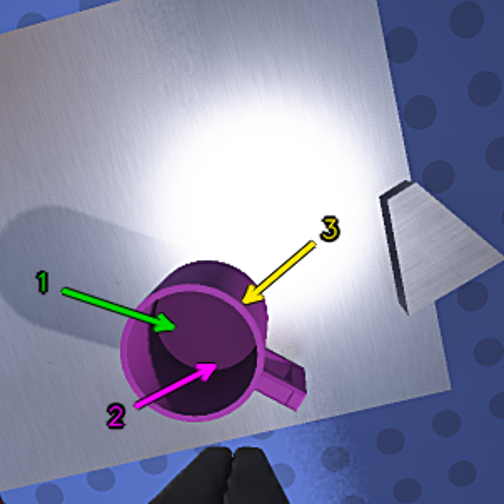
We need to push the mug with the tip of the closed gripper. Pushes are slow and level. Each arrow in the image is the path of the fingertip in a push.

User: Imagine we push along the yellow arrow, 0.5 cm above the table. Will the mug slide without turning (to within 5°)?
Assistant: Yes
